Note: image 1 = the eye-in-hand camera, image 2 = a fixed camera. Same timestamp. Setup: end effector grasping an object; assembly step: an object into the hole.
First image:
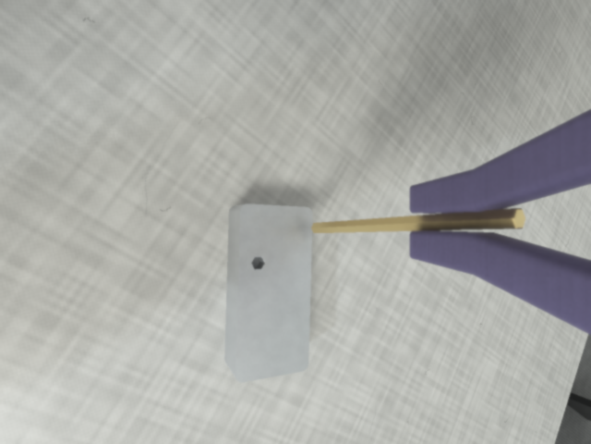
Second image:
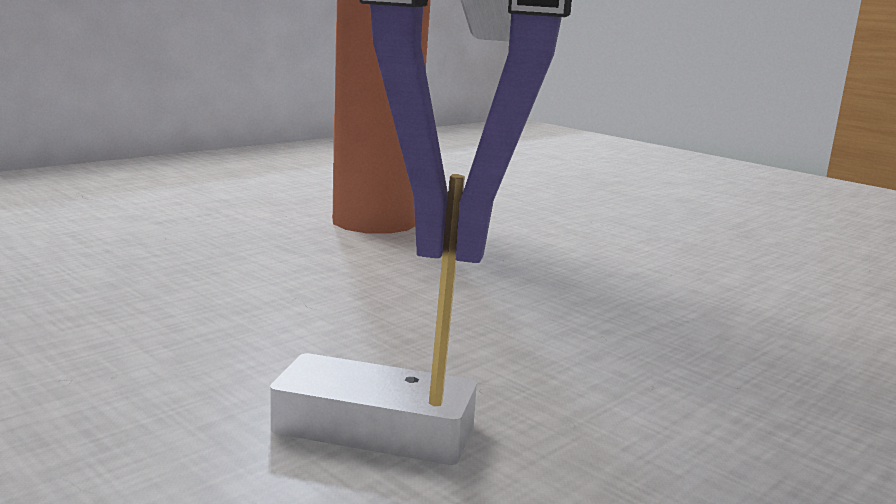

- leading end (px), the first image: [315, 228]
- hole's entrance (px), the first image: [258, 263]
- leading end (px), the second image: [435, 403]
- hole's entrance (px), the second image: [411, 379]
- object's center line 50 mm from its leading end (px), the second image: [448, 273]
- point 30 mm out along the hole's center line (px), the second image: [415, 307]
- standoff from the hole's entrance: 4.6 mm
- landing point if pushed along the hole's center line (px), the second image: [434, 415]
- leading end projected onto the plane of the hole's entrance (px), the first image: [310, 227]
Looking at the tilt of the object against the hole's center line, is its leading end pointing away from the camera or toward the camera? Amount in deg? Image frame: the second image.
away, 4°
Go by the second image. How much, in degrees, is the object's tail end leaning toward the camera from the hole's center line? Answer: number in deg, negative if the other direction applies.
4
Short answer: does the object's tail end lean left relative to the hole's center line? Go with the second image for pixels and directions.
no
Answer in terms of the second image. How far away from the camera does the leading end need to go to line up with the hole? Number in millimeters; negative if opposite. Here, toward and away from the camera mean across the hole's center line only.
27.3
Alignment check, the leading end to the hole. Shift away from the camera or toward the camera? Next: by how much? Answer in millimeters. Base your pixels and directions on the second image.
away, 27.3 mm
